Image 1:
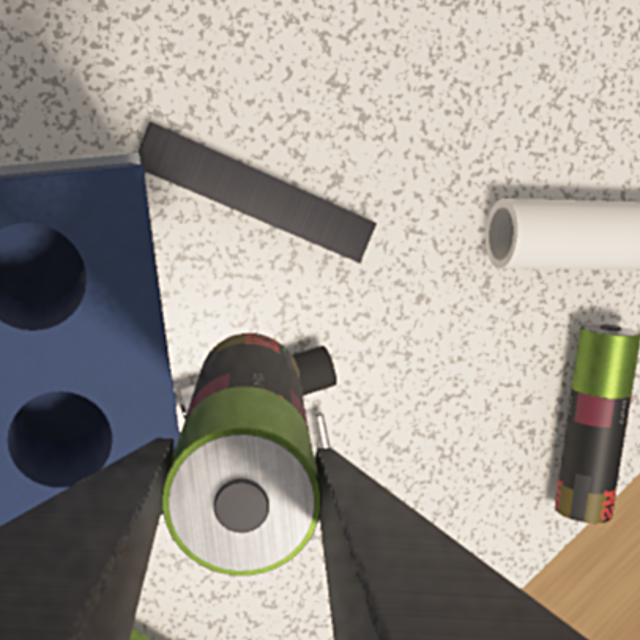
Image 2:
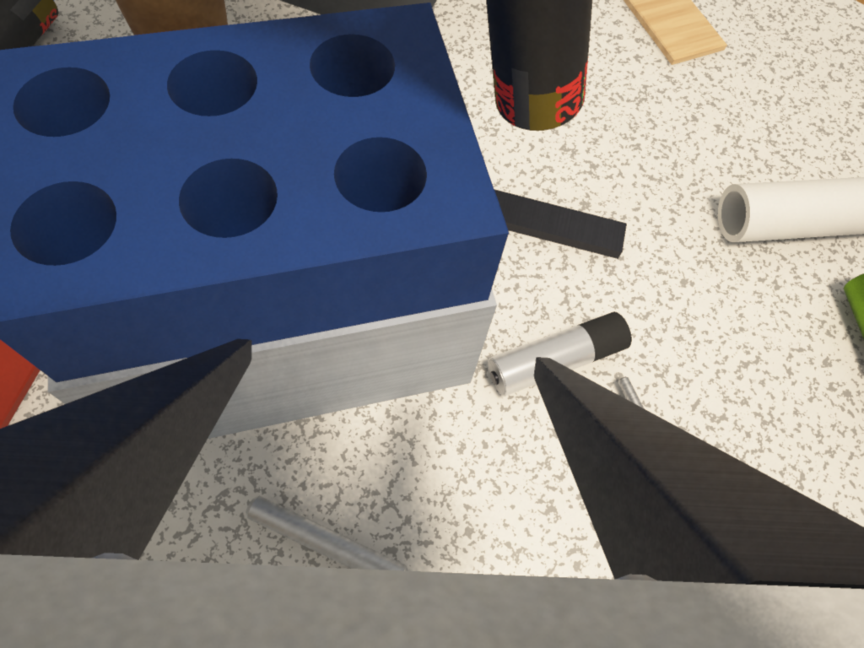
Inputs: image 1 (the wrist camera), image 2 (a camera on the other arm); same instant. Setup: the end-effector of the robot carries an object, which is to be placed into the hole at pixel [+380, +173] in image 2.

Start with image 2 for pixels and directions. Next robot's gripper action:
Tilt the object's tail end 12° right, pivoting on its tip. Move the object 34.0 mm left and 22.8 mm to the near side. Then slide it straight in.
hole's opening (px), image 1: (60, 440)
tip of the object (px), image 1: (249, 381)
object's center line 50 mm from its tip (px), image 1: (244, 456)
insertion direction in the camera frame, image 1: [-0.25, -0.27, 0.93]
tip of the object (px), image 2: (539, 97)
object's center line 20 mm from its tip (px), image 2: (539, 27)
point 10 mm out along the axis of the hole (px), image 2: (380, 144)
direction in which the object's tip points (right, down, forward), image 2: [0.14, 0.42, 0.90]
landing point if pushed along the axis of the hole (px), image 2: (532, 121)
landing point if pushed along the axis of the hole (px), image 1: (242, 372)

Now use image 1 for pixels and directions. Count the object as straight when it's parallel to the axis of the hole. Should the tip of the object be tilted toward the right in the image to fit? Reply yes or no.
no

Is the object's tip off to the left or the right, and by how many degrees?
The right, 11°
